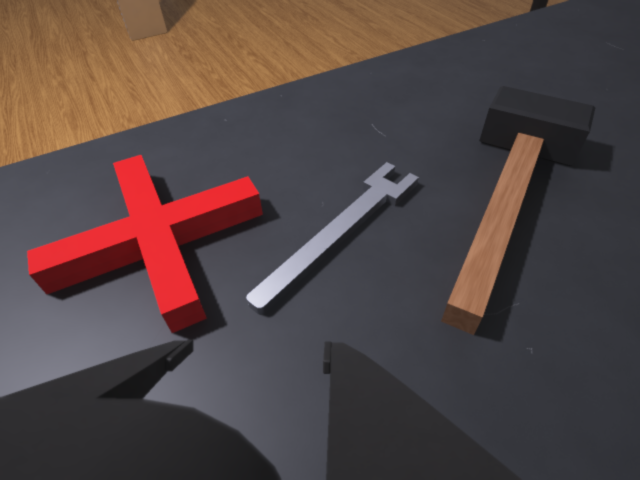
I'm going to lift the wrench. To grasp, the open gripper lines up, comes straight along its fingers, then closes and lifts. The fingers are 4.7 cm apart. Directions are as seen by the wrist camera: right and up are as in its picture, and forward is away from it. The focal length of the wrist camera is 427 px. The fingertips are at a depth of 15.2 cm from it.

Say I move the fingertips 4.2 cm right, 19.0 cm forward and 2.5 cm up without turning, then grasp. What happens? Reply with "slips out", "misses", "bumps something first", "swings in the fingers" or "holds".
bumps something first
